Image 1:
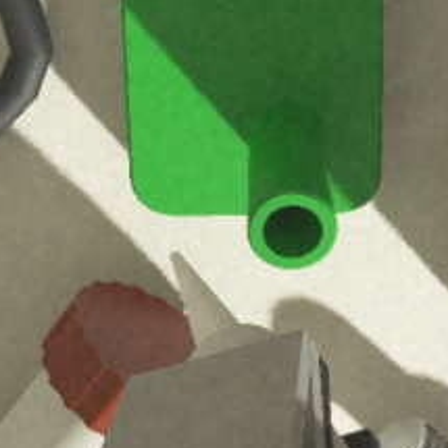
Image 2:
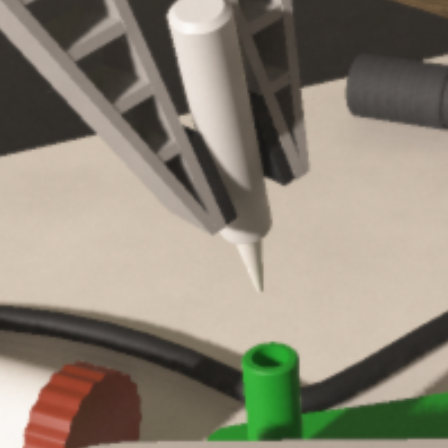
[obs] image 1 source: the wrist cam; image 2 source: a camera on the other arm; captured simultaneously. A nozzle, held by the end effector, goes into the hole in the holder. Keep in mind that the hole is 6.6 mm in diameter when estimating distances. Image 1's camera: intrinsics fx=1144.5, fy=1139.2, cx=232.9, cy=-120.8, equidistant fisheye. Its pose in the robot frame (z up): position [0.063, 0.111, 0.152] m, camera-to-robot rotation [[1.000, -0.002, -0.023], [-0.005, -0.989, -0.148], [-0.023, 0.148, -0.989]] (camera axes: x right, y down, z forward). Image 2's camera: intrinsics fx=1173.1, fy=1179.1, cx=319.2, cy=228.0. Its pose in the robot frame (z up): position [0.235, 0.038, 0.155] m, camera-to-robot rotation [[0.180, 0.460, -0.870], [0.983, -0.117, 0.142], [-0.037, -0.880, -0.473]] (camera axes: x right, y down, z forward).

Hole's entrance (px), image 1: (292, 232)
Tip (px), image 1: (175, 255)
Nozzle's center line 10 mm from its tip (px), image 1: (205, 310)
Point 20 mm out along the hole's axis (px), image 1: (297, 325)
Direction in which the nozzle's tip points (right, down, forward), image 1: [-0.33, -0.26, 0.91]
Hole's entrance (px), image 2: (270, 356)
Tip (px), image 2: (259, 290)
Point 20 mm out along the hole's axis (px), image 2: (263, 256)
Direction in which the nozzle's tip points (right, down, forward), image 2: [0.09, 0.64, 0.76]
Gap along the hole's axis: 6 mm
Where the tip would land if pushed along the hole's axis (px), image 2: (262, 319)
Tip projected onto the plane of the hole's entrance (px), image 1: (179, 229)
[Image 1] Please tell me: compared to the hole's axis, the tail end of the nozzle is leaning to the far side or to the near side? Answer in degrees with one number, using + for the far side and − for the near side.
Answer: 6.5
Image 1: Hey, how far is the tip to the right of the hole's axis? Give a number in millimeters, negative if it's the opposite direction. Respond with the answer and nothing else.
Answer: -12
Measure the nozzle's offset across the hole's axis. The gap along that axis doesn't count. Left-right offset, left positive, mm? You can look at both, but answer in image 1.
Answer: 12 mm
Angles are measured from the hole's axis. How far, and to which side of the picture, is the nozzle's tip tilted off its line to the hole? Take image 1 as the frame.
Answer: 20.8° to the left
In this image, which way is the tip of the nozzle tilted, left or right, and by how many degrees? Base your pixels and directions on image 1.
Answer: Left, 20.8 degrees
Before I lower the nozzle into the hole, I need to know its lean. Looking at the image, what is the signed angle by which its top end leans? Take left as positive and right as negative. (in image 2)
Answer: 5.0°
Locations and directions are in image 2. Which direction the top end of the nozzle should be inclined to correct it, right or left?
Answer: It should be inclined to the right.
